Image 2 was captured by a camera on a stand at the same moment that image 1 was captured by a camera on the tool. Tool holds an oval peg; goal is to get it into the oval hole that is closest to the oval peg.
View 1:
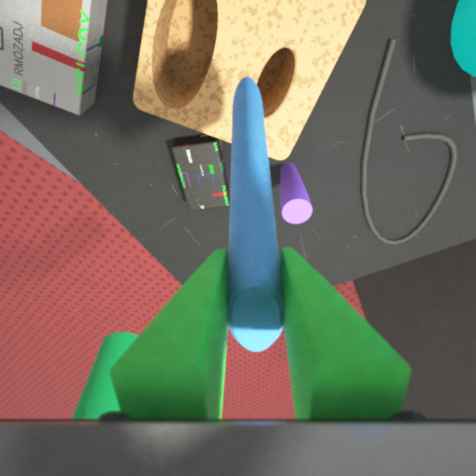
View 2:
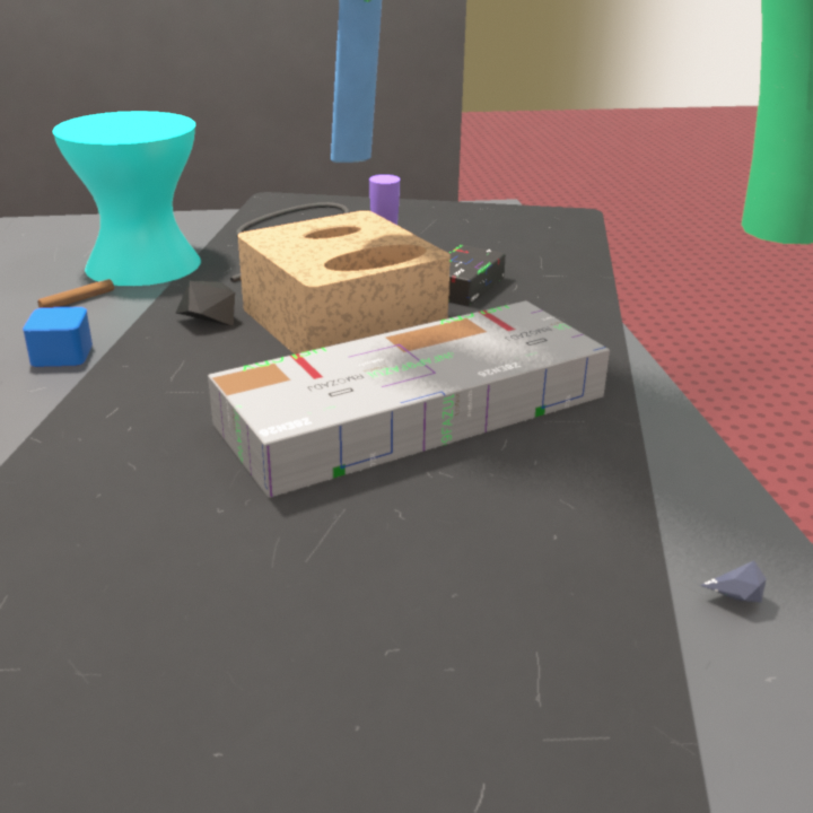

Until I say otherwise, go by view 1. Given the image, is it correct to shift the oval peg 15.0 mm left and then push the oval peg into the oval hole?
No. That move goes the wrong way. Tilt the oval peg's rear end 8° up in the image, pivoting on its tip. Roll it 23° clockwise, as seen from its rear end. Shift the oval peg 15.0 mm right. Then guide it straight in.
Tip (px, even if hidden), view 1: (247, 115)
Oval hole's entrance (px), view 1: (273, 85)
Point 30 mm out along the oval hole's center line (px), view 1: (277, 101)
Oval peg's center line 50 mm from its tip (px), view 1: (250, 181)
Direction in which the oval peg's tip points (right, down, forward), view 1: [0.00, -0.74, 0.67]
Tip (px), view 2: (351, 160)
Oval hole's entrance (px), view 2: (333, 231)
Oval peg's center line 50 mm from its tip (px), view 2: (356, 72)
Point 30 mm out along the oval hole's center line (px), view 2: (332, 184)
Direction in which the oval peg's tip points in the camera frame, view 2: [-0.08, 0.92, 0.37]
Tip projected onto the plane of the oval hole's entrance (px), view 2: (352, 236)
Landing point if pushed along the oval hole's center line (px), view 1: (247, 86)
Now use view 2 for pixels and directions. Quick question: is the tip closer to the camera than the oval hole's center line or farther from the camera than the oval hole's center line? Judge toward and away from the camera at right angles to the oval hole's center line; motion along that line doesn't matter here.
Closer
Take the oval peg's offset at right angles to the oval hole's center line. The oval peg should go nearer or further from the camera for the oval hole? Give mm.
Further, 9.3 mm.
